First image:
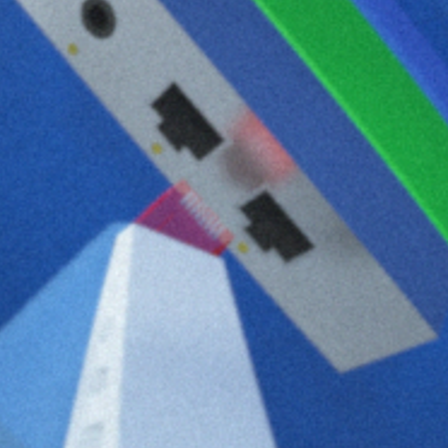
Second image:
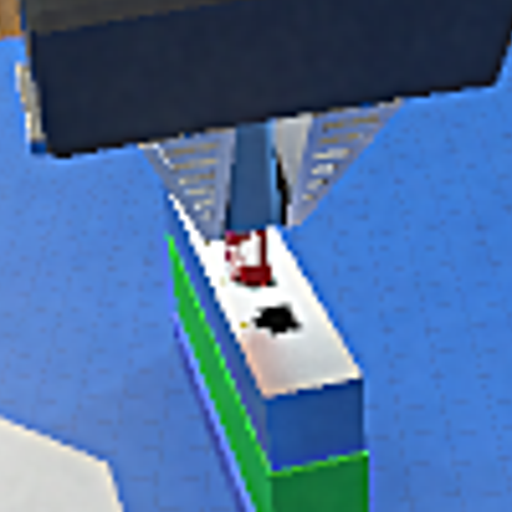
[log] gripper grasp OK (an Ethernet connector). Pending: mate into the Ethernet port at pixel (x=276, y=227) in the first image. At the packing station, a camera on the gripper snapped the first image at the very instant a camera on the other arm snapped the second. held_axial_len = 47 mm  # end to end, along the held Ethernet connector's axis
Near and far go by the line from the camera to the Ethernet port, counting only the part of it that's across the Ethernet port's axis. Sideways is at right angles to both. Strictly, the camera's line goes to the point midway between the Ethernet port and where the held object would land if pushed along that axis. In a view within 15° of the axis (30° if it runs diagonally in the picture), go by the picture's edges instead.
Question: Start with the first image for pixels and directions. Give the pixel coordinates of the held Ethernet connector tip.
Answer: (197, 216)
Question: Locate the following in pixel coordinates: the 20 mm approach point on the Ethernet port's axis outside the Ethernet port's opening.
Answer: (217, 305)
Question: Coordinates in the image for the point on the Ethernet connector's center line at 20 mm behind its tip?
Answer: (124, 296)
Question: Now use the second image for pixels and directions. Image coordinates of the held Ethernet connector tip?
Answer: (252, 273)
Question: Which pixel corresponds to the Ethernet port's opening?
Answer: (279, 319)
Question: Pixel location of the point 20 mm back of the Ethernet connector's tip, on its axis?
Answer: (245, 198)
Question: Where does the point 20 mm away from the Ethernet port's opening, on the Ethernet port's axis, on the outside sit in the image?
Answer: (273, 245)
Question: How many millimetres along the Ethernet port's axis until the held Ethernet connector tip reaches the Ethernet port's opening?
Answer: 8 mm
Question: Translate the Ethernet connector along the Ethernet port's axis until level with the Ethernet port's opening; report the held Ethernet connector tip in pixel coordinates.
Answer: (254, 301)
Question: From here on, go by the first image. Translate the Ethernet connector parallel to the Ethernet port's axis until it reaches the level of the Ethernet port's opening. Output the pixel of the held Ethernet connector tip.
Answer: (222, 189)
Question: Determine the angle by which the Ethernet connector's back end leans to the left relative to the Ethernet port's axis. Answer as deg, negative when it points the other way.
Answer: 0
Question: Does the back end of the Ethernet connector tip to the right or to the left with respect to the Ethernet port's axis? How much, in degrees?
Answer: 0°
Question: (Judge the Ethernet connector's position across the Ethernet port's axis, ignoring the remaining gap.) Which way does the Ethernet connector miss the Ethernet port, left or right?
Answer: left
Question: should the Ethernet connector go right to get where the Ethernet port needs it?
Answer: yes
